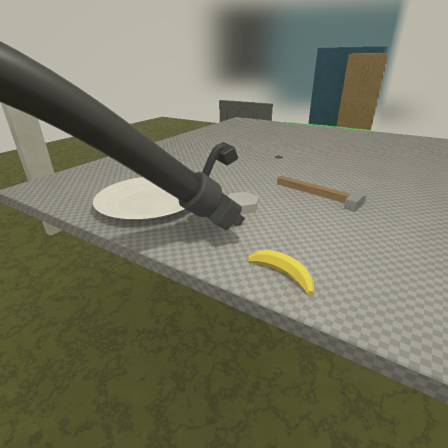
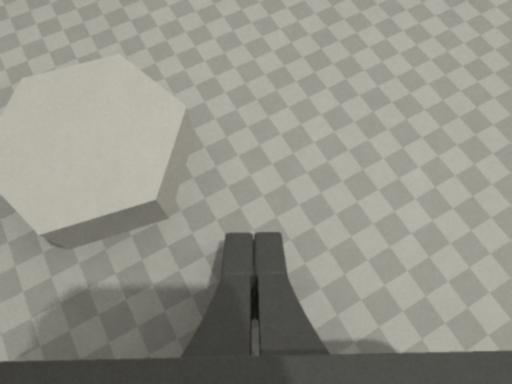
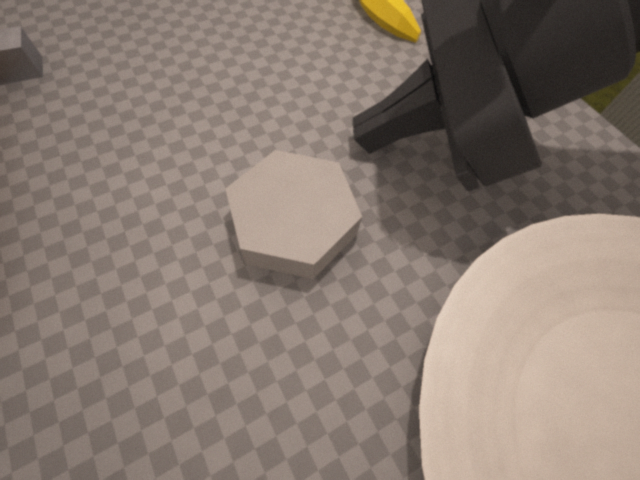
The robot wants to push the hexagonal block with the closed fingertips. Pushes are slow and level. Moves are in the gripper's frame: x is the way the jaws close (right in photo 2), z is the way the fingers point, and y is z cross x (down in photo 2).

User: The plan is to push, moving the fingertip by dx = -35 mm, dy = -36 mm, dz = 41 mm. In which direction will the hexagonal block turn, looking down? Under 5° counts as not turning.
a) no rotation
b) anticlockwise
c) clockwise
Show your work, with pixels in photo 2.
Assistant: The push goes from (253, 254) to (165, 124).
In photo 2, it goes mostly up.
The center of mass is at (95, 148). Projected to the push's height, it's at (98, 151).
The push's line passes right of the center of mass.
Pushing up, right of the center of mass, turns it counterclockwise.
Answer: b
